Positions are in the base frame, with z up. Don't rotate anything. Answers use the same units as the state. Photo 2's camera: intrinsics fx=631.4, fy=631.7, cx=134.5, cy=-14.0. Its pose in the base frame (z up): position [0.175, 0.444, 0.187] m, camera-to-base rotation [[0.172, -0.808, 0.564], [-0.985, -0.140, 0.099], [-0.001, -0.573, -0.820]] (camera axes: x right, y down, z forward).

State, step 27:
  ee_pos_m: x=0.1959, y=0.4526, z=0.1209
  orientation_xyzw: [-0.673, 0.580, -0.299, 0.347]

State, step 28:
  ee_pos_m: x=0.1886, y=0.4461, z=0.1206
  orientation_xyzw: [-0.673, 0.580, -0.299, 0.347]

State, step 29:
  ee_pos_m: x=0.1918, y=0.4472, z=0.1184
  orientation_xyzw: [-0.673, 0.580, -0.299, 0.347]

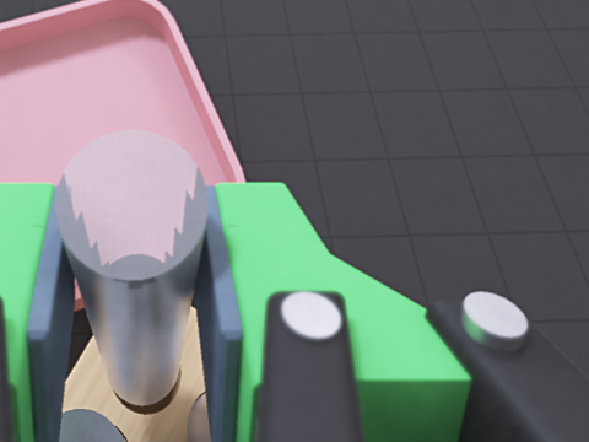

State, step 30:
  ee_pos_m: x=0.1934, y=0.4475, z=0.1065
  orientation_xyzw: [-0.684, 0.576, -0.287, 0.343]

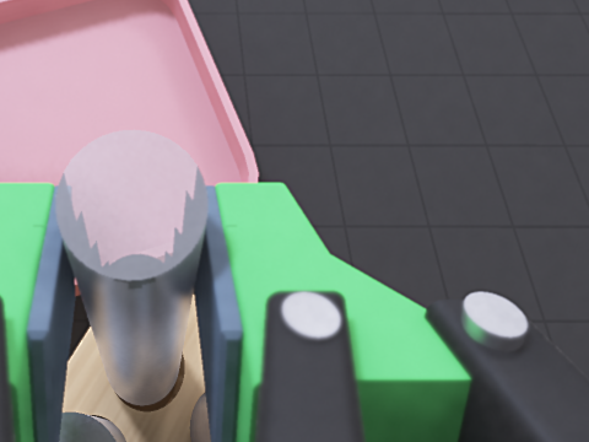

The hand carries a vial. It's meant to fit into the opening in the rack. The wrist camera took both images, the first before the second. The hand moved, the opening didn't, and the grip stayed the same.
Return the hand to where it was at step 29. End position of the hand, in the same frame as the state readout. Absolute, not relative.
x=0.1918, y=0.4472, z=0.1184
